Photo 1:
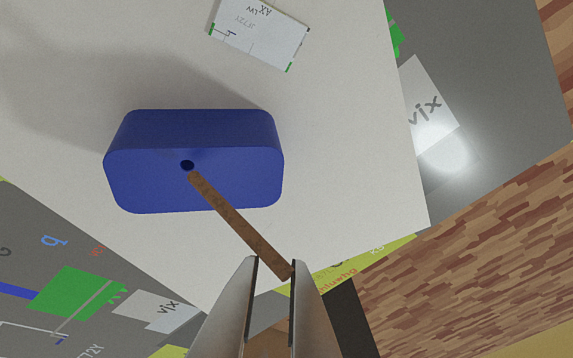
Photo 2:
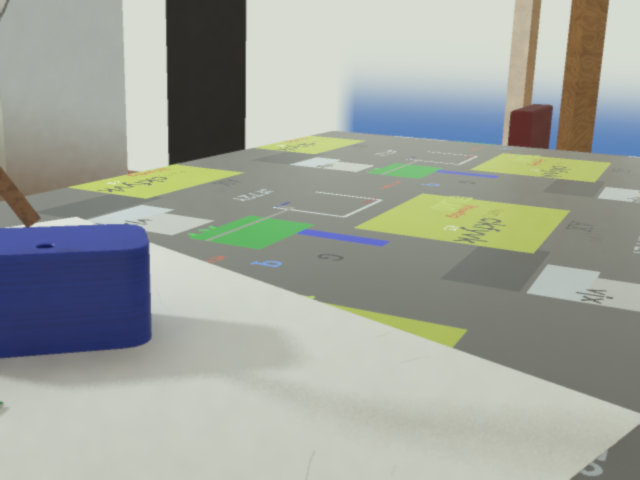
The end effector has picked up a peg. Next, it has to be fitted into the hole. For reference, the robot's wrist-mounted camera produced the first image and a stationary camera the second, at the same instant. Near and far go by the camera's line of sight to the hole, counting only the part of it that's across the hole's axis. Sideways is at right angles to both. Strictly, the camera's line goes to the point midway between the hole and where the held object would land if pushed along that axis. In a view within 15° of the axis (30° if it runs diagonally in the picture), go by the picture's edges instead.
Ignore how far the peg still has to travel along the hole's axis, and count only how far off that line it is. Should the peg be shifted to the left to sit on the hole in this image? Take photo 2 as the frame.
No
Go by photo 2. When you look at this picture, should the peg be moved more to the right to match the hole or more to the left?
right
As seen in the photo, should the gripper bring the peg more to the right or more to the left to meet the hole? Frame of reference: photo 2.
It should bring it more to the right.
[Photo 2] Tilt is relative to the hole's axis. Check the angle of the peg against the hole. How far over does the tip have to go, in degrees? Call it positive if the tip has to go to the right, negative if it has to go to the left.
-33°
